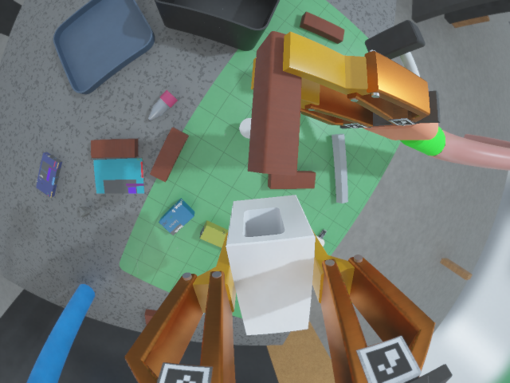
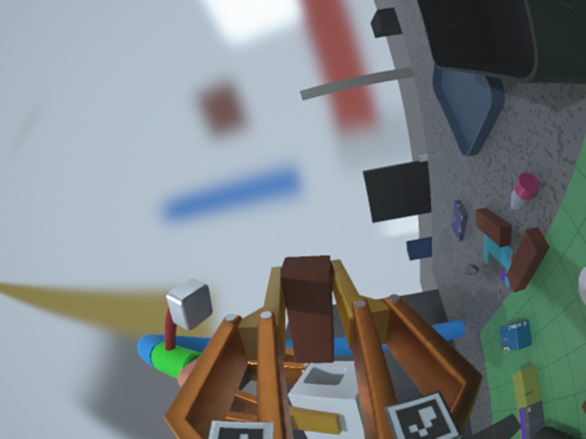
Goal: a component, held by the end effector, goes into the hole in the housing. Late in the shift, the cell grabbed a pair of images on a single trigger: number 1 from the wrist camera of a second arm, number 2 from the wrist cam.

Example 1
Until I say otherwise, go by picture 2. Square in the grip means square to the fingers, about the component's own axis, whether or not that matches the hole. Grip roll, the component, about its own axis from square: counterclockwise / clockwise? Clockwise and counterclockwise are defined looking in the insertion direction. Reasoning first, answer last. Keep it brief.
Across its leading end, its midline runs from (296, 353) to (334, 353)
Square in the fingers, that would run from (296, 355) to (334, 351)
So it's rolled about 10° clockwise
Answer: clockwise

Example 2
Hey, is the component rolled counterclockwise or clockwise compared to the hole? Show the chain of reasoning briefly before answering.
Across its leading end, its midline runs from (296, 353) to (334, 353)
Matched to the hole, that would run from (297, 349) to (333, 357)
So it's rolled about 17° counterclockwise
Answer: counterclockwise

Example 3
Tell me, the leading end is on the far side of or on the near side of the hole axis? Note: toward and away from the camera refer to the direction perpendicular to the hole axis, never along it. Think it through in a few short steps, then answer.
Picture 2: leading end at (315, 353), hole at (325, 375)
Picture 1: leading end at (270, 173), hole at (262, 220)
Let g be the gap along the axis, d the offset away from picture 2's camera, and s the offset to the right in picture 2
s ≈ -1.9 mm
In picture 2 it looks 17.2 mm out along the axis: 0.8 g + 0.61 d = 17.2
In picture 1 it looks 23.9 mm out along the axis: 0.87 g - 0.27 d + 0.42 s = 23.9
Solving: g = 26.4 mm, d = -6.4 mm
Answer: near side

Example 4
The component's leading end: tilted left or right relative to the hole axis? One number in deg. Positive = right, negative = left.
-8

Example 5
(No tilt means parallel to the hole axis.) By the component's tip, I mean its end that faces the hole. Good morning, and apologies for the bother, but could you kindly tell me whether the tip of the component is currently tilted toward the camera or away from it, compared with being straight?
Away
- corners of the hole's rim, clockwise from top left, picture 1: (244, 210), (278, 206), (285, 233), (242, 237)
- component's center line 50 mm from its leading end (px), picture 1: (276, 81)
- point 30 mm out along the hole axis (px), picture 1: (257, 169)
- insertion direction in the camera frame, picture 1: [0.10, 0.92, 0.38]
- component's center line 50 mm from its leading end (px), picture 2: (309, 297)
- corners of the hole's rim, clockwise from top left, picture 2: (313, 366), (347, 366), (338, 385), (301, 383)
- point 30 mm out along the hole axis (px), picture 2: (315, 344)
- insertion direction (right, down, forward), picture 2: [0.28, 0.96, 0.03]
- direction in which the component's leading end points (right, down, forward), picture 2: [0.11, 0.94, 0.31]
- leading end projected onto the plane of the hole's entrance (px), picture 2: (324, 380)
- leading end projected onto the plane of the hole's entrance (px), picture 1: (273, 218)
